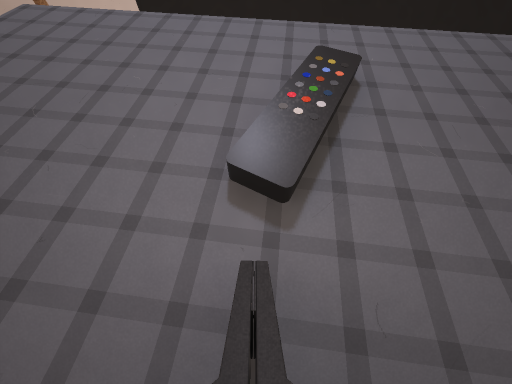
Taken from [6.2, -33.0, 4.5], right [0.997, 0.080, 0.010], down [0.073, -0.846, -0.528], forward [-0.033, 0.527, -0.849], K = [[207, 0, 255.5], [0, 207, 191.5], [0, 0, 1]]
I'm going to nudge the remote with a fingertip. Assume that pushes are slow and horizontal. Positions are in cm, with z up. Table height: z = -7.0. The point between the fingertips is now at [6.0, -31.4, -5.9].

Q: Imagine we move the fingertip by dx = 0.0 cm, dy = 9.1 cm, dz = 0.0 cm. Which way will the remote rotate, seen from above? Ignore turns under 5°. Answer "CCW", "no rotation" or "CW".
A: CW
